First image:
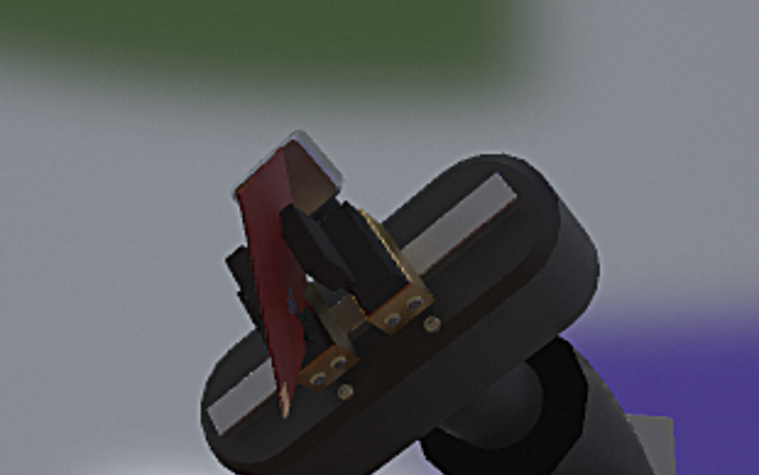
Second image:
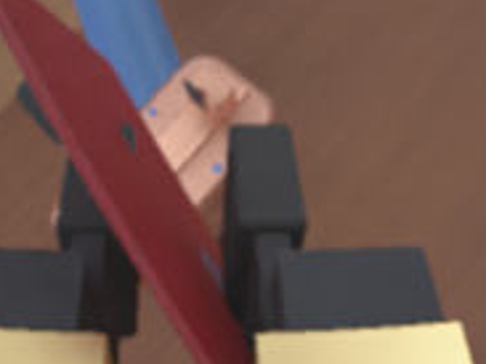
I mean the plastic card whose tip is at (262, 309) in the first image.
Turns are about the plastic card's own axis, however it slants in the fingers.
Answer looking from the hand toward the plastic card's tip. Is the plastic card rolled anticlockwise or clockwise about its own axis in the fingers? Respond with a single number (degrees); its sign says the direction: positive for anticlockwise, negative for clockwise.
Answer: 31
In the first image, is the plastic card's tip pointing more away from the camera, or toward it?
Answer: Toward
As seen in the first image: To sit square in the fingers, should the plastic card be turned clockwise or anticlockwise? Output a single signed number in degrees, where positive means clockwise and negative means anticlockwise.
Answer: -31
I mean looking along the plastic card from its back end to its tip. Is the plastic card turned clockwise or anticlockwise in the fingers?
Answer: Anticlockwise
